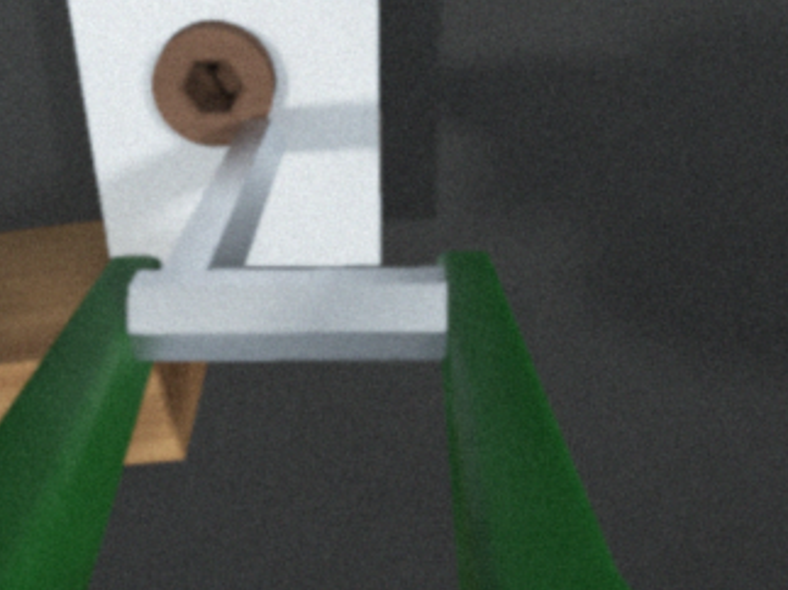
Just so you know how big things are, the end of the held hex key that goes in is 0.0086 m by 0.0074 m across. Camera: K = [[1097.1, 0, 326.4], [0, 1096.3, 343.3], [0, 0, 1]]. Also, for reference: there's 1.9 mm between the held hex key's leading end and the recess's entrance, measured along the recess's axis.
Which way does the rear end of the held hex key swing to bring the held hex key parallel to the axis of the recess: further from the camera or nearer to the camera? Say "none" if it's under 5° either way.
Further
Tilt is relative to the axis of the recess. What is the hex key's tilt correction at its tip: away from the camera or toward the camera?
The tip needs 8° toward the camera.
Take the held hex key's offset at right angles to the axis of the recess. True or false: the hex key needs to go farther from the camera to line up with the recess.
False
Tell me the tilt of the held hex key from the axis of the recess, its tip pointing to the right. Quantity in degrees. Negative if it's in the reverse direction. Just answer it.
3
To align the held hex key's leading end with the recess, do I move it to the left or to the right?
Left
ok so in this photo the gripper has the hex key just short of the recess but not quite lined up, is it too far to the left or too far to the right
too far to the right
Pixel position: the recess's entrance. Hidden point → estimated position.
(212, 89)
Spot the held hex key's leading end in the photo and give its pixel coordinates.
(259, 142)
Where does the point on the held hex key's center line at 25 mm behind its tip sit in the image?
(240, 187)
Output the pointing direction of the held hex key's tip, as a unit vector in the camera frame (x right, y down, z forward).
[0.05, -0.40, 0.92]
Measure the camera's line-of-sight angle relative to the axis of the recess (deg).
21°
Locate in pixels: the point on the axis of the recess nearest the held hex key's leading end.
(210, 94)
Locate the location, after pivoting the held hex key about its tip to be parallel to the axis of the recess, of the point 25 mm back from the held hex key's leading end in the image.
(242, 215)
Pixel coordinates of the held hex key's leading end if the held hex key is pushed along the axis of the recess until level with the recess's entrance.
(261, 137)
